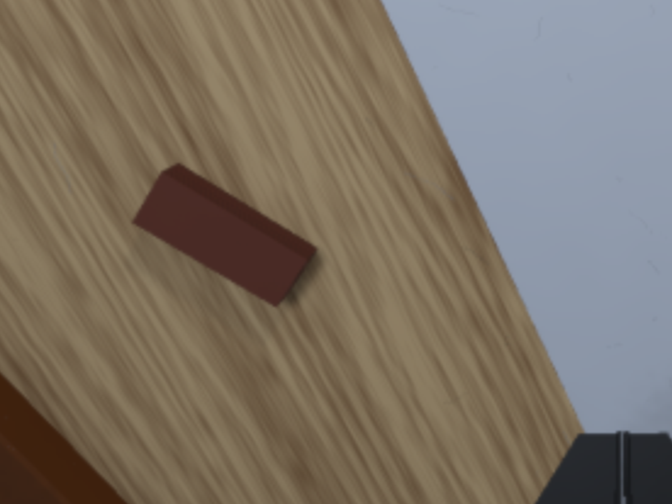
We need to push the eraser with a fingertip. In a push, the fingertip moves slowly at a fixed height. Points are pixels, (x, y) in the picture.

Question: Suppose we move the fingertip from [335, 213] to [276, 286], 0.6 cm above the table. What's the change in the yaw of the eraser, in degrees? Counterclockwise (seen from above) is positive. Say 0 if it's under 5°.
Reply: -40

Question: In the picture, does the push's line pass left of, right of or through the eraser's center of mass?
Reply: Right of it

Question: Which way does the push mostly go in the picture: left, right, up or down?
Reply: down
